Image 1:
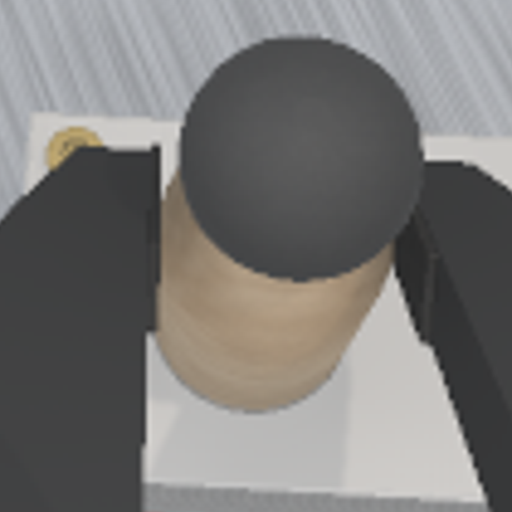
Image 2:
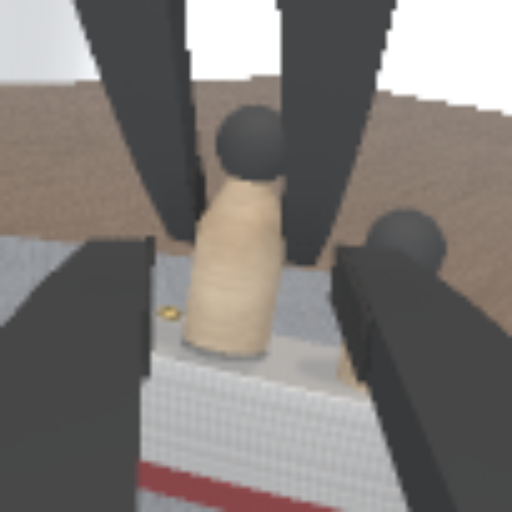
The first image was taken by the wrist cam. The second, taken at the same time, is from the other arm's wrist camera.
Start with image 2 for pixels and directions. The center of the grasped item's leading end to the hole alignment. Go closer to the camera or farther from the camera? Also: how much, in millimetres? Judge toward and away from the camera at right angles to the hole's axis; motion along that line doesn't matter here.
0.0 mm
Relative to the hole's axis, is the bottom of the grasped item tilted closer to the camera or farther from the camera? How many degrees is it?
0°
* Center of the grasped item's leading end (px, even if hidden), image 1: [251, 307]
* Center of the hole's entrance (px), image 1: [250, 311]
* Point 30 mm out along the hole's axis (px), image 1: [275, 230]
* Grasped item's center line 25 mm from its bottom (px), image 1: [272, 241]
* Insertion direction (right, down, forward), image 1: [-0.01, 0.43, 0.90]
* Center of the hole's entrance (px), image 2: [224, 347]
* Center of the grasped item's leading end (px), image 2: [225, 341]
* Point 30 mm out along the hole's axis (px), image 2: [242, 227]
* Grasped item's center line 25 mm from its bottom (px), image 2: [240, 241]
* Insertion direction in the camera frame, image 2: [-0.13, 0.98, 0.11]
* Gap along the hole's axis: 1.7 mm
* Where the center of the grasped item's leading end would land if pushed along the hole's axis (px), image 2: [224, 347]
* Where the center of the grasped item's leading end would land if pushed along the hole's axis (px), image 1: [250, 311]
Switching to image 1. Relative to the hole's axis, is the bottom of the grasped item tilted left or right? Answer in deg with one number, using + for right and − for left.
0
